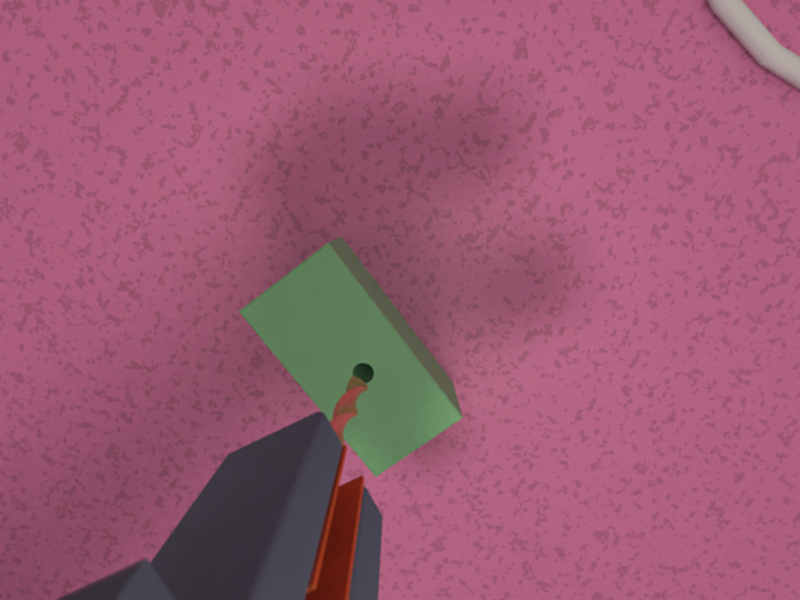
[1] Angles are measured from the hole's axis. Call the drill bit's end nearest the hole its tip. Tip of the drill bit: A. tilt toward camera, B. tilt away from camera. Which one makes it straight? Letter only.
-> B
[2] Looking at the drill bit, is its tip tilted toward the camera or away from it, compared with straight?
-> toward
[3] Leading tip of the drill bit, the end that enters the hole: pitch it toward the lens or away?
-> Away
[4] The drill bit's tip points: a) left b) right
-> b
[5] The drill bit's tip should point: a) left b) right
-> a
